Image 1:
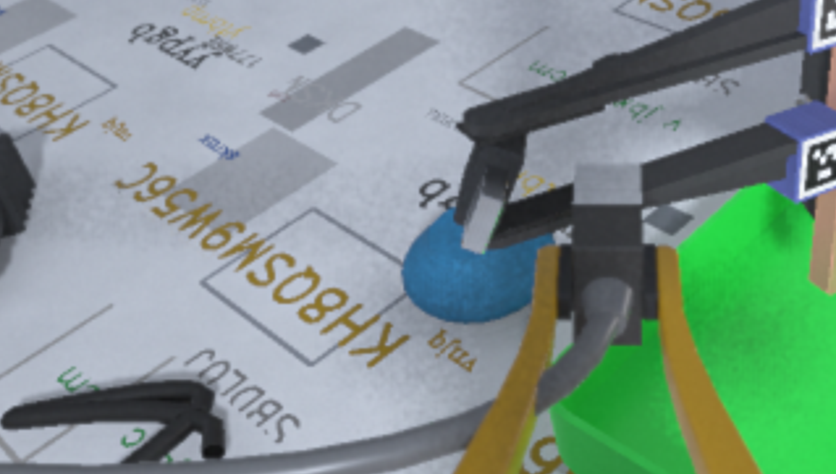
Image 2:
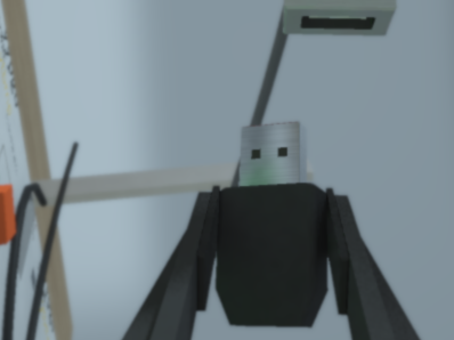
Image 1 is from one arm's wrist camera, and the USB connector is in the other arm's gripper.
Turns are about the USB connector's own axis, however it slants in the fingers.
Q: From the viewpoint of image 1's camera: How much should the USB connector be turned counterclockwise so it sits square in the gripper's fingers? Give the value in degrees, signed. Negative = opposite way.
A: 21

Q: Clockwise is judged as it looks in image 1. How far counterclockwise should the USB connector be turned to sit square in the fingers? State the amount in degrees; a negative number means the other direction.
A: 21

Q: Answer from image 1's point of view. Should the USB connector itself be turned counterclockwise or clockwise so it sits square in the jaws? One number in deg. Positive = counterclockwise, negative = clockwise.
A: 21

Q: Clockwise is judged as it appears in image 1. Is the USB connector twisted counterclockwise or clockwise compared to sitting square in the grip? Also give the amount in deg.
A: Clockwise, 21°
